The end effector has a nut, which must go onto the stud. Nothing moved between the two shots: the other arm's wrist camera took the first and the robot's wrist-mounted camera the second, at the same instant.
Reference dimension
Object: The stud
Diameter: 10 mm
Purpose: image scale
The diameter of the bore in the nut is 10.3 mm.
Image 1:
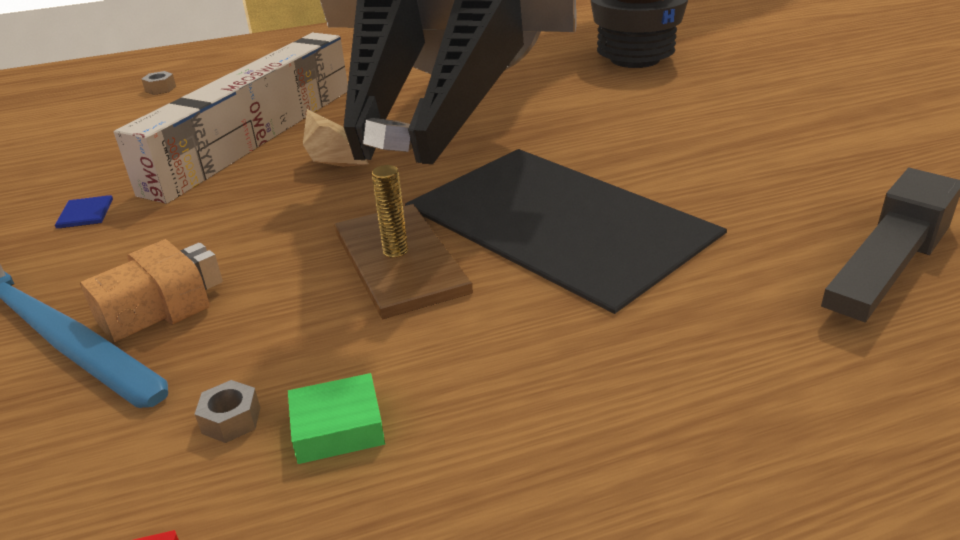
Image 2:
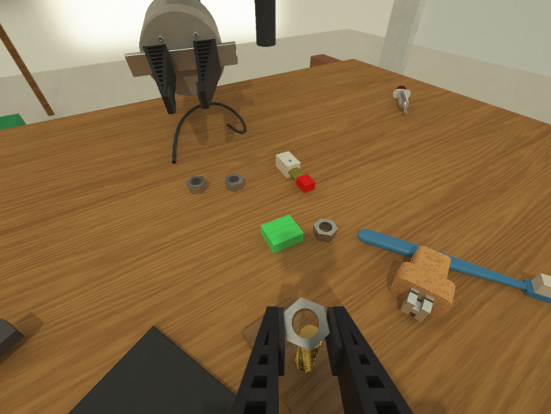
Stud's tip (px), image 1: [384, 170]
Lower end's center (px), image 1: [388, 146]
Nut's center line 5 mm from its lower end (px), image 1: [390, 132]
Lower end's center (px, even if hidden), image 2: [306, 323]
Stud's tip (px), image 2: [311, 336]
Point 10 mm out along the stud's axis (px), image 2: [313, 326]
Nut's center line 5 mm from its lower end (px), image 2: [305, 323]
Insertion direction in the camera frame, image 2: [0.00, 0.72, 0.69]
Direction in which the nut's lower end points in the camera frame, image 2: [0.13, 0.44, 0.89]
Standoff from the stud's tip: 10.1 mm
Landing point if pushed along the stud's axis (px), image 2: [304, 333]
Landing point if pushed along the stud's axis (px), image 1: [391, 172]
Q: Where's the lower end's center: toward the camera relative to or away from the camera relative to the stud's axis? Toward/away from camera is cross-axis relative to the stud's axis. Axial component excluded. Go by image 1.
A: Toward
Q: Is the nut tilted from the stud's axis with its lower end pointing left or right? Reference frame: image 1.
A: Left
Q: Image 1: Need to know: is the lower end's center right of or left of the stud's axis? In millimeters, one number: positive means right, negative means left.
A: 2.3
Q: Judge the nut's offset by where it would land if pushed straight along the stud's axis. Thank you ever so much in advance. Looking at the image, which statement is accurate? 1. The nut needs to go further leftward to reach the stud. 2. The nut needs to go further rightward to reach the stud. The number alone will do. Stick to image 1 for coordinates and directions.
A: 1
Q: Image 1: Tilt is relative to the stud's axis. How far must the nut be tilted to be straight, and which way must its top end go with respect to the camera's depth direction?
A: 16 degrees, top end toward the camera
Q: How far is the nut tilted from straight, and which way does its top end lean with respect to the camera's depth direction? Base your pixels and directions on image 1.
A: 16 degrees, top end away from the camera
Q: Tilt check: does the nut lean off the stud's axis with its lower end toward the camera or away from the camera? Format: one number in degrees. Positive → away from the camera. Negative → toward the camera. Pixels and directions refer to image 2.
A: 21
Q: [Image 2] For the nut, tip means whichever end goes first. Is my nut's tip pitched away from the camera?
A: Yes.
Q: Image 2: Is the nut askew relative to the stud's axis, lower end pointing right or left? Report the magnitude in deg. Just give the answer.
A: Right, 1°
